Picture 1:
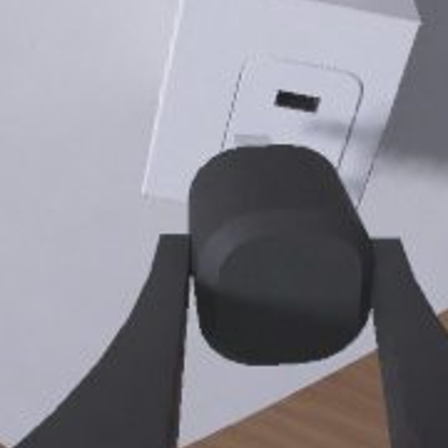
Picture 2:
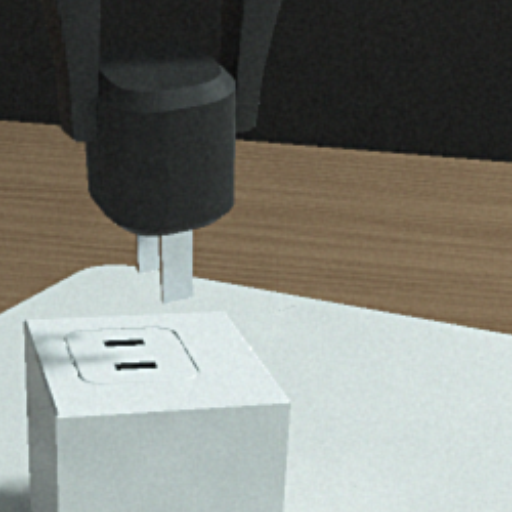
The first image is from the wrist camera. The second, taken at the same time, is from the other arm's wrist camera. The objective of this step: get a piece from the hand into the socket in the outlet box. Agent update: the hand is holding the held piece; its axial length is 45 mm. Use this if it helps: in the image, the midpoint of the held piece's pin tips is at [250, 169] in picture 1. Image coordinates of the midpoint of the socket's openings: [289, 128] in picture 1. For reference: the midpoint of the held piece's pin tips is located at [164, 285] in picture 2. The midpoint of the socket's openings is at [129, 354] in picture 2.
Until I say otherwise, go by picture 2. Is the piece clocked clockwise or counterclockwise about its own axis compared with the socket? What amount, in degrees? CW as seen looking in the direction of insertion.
counterclockwise, 11 degrees
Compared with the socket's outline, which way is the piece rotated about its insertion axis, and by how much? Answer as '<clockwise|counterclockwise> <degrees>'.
counterclockwise 11
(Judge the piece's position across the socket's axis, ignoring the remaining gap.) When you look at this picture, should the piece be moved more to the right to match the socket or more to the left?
left
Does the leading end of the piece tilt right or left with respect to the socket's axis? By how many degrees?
right, 3 degrees
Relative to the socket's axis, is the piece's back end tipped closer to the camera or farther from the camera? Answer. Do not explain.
closer
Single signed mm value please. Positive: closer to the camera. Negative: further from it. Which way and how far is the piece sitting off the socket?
-3.1
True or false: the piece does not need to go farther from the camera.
True
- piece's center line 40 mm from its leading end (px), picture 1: [284, 281]
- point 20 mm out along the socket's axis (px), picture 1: [292, 189]
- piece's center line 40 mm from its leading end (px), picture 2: [158, 92]
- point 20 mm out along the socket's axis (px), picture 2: [130, 258]
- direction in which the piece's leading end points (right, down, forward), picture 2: [-0.02, 0.75, 0.66]
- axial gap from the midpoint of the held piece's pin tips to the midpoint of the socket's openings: 13.7 mm
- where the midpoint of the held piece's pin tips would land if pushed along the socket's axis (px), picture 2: [163, 349]
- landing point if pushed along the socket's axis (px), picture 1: [251, 128]
